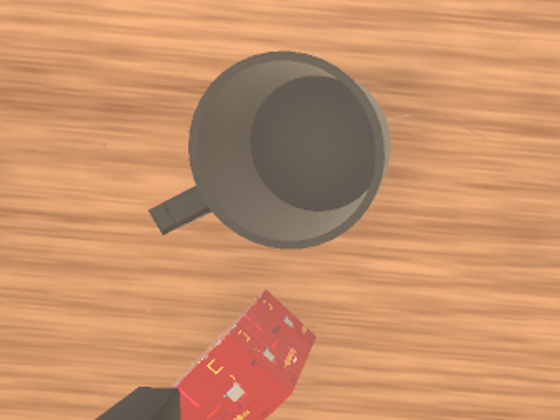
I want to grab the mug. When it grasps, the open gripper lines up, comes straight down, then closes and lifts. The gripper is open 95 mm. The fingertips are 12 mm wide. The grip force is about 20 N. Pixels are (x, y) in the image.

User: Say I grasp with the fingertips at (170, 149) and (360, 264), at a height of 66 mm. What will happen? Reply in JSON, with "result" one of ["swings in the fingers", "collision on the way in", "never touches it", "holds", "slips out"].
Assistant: {"result": "holds"}
